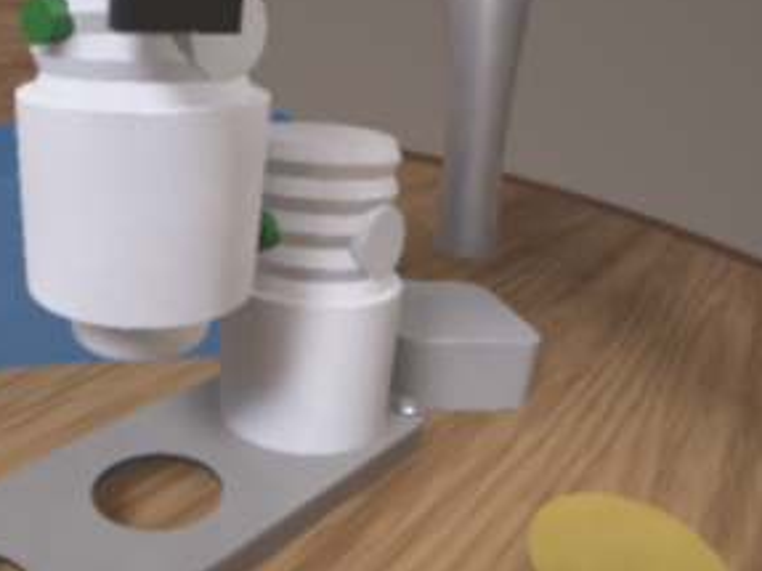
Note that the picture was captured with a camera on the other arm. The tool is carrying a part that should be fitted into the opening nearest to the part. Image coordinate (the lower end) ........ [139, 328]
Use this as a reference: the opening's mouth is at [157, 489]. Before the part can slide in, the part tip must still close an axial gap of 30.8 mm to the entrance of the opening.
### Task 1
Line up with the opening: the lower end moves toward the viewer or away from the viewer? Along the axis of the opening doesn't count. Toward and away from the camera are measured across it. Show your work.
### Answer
Lower end at [139, 328], opening at [157, 489]
Gap along the axis ≈ 30.8 mm
Pushed straight in, it lands at [147, 471]
Its miss has a component of 18.1 px away from the viewer
Scale that way ≈ 2.93 px/mm
Offset = 18.1 / 2.93 = 6.2 mm
Answer: toward
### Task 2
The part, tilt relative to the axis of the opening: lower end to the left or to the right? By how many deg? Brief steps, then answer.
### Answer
Lower end at [139, 328]
50 mm back along its center line: [143, 44]
If it were straight, that would be at [123, 43]
The difference has a component of 19.8 px to the right
At about 6.72 px/mm, that's 19.8 / 6.72 = 2.9 mm
Its upper end leans asin(2.9 / 50) = 3° that way, so its lower end points to the left
Answer: 3 degrees left
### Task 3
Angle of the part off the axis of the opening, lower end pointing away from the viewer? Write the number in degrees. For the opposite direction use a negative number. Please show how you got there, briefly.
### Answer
If it were straight, the part would be seen about 67° from end-on
It's seen about 61° from end-on
Its upper end leans 67 - 61 = 6° toward the viewer, so its lower end points away from the viewer
Answer: 6
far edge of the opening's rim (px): [155, 453]
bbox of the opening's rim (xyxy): [91, 453, 223, 530]
